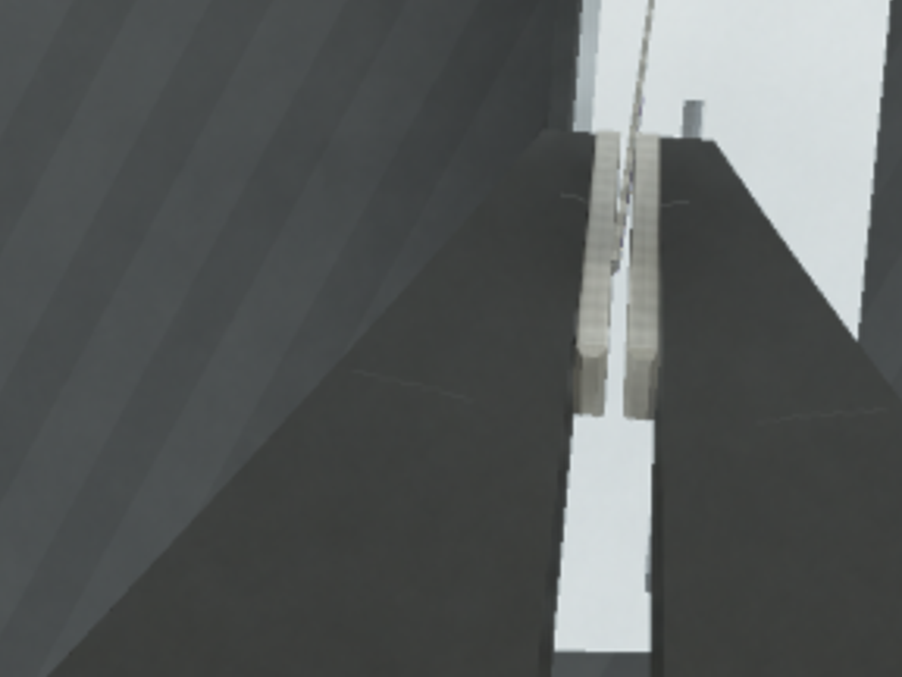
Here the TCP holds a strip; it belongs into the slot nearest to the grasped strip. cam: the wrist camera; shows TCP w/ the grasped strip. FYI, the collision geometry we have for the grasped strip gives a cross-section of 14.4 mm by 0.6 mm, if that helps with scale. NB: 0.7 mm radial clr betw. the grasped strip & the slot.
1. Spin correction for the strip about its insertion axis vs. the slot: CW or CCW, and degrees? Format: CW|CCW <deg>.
CCW 5
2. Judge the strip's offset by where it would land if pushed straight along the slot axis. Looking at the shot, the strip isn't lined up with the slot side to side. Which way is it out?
Left
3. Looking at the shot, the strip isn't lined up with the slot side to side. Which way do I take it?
Right
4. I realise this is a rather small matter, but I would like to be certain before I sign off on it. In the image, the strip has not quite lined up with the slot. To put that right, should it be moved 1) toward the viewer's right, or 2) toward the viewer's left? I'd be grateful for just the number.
1
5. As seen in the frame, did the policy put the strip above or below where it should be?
Above
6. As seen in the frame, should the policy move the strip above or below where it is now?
Below
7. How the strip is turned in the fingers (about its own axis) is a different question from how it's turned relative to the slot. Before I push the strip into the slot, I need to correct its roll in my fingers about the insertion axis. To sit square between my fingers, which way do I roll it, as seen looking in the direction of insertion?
Counterclockwise
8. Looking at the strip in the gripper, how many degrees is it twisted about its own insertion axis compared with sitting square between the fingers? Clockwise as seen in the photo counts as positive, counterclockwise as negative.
5°
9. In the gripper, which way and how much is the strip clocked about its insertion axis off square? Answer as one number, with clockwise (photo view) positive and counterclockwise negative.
5°
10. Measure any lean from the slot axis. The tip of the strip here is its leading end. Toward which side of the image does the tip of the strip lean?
Right
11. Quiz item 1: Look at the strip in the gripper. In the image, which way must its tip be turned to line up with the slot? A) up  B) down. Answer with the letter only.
A
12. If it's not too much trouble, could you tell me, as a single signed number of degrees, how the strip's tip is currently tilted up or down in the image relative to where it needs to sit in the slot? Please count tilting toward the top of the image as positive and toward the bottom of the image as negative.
-17°
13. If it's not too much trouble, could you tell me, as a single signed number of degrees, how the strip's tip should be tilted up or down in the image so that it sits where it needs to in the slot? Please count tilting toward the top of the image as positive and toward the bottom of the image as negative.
+17°
